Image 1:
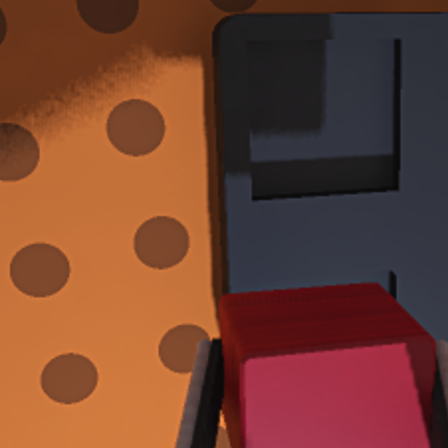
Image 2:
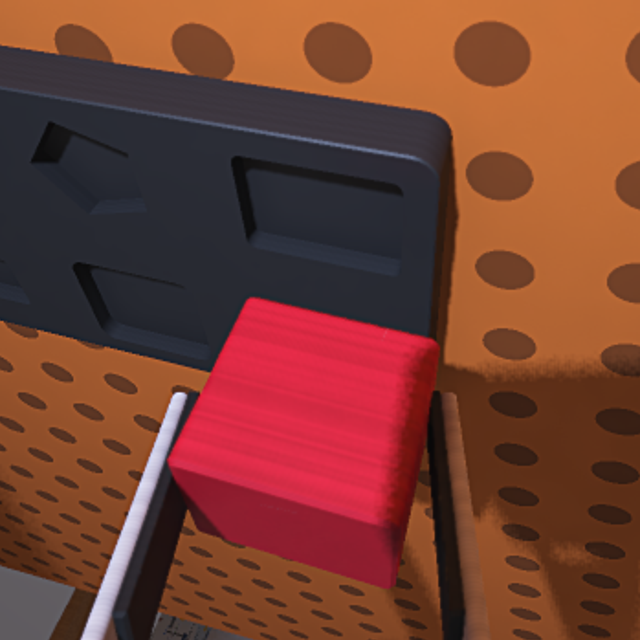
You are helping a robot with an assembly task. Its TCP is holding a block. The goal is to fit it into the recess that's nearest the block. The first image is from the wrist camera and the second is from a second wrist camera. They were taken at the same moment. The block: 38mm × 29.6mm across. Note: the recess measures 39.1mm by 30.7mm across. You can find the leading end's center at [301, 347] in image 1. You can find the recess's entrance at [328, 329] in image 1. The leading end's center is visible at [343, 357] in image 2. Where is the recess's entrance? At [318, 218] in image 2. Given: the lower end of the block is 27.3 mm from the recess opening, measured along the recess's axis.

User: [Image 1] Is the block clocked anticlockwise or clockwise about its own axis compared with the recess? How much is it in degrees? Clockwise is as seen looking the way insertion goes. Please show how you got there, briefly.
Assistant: Across its leading end, its midline runs from [223, 354] to [376, 339]
Matched to the recess, that would run from [223, 356] to [376, 338]
So it's rolled about 1° clockwise
=> clockwise, 1°

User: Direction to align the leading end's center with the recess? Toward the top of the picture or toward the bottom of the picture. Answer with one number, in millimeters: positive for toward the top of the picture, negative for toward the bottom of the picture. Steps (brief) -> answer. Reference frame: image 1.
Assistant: Leading end at [301, 347], recess at [328, 329]
Gap along the axis ≈ 27.3 mm
Pushed straight in, it lands at [278, 304]
Its miss has a component of 29.0 px toward the top of the picture
Scale that way ≈ 3.46 px/mm
Offset = 29.0 / 3.46 = 8.4 mm
=> -8.4

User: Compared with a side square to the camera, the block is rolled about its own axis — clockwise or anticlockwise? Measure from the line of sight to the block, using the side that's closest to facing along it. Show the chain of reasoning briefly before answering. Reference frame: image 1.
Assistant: Across its leading end, its midline runs from [223, 354] to [376, 339]
Square to the camera, that would run from [232, 387] to [369, 307]
So it's rolled about 27° clockwise
=> clockwise

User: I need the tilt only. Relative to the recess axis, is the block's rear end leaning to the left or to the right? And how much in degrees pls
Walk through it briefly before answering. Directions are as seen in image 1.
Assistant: Leading end at [301, 347]
30 mm back along its center line: [337, 411]
If it were straight, that would be at [337, 411]
The difference has a component of 0.0 px to the right
At about 5.04 px/mm, that's 0.0 / 5.04 = 0.0 mm
Its rear end leans asin(0.0 / 30) = 0° that way
=> 0°

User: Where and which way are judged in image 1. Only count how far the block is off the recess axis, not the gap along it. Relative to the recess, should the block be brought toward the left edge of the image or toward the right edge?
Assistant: It should be brought toward the right edge.

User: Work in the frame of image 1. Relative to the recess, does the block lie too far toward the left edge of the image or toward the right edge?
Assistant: It lies too far toward the left edge.

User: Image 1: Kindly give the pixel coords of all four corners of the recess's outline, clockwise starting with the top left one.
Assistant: [257, 282], [396, 269], [395, 371], [260, 389]

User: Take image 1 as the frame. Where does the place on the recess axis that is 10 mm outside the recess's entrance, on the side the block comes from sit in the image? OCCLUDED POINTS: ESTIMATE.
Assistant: [339, 343]

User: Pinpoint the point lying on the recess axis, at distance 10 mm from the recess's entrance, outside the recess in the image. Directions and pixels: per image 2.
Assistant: [303, 251]

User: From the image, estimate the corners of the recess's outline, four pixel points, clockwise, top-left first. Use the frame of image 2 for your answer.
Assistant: [228, 154], [403, 185], [401, 278], [248, 246]

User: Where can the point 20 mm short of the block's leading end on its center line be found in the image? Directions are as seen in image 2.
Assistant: [310, 455]

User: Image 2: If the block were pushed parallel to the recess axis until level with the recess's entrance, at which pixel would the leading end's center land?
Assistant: [378, 254]
